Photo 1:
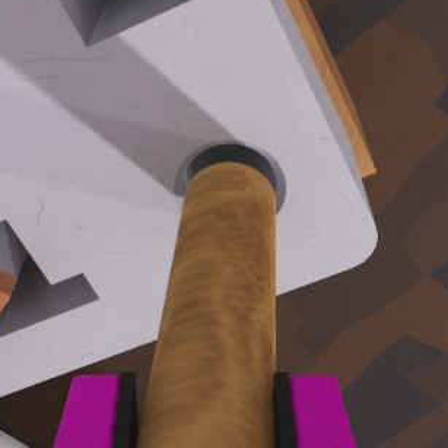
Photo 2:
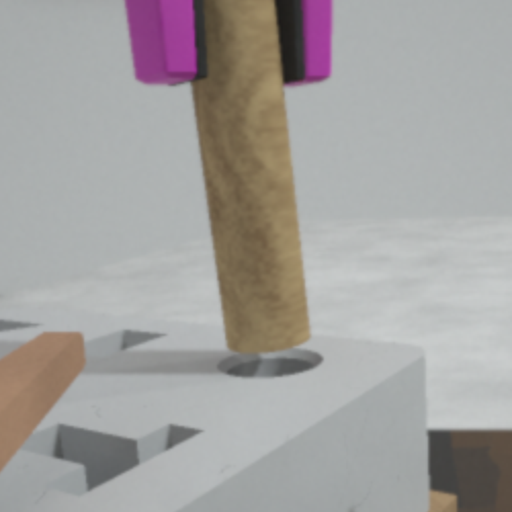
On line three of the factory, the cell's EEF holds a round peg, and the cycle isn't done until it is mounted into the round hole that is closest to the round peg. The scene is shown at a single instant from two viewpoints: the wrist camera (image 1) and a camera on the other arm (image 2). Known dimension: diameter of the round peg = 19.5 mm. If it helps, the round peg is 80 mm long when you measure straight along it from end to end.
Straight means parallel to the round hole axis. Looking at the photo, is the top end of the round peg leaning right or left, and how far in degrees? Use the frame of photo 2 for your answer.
Left, 3°

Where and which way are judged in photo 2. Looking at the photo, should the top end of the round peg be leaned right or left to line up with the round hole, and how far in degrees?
Right, 3°

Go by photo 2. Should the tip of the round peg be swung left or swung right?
It should be swung left.

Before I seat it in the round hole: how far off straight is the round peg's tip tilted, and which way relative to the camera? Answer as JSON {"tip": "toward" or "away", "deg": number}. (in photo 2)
{"tip": "away", "deg": 2}

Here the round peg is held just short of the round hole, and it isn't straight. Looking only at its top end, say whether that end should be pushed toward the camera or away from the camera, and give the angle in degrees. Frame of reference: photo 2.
Away from the camera, 2°
